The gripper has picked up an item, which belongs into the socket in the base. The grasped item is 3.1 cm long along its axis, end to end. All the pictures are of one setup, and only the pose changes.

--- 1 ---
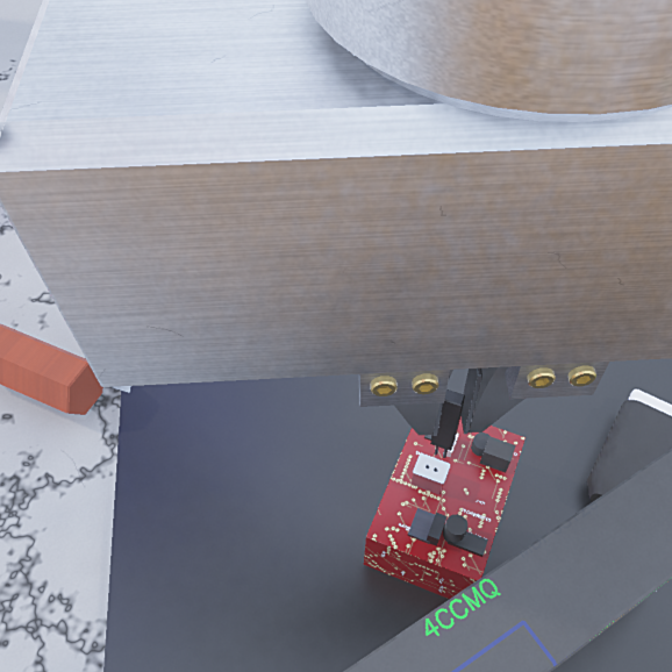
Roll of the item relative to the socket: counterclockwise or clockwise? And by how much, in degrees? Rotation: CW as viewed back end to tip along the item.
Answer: 0°
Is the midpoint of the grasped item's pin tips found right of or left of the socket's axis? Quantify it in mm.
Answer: right, 1.4 mm
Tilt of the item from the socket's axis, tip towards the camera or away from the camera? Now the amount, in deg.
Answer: 0°
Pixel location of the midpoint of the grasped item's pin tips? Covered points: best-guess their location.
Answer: [440, 455]
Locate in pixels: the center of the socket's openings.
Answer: [431, 468]
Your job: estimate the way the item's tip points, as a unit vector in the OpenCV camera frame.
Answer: [0.01, 0.55, 0.83]

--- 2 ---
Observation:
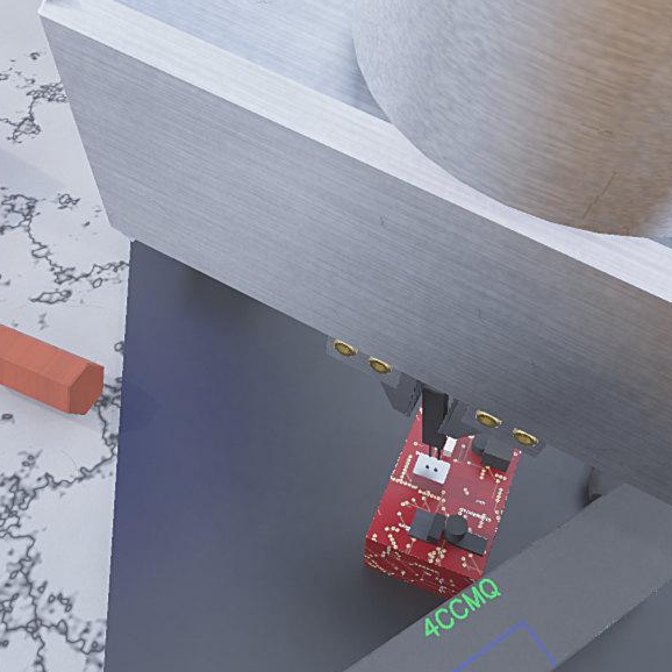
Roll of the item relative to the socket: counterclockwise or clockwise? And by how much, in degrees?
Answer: clockwise, 5°
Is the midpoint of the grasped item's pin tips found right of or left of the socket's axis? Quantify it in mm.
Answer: 0.0 mm
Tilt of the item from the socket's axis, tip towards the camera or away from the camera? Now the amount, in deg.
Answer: towards, 7°
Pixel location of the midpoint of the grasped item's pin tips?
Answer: [434, 457]
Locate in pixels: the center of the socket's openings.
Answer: [431, 468]
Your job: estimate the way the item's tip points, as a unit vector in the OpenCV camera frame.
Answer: [0.08, 0.67, 0.74]
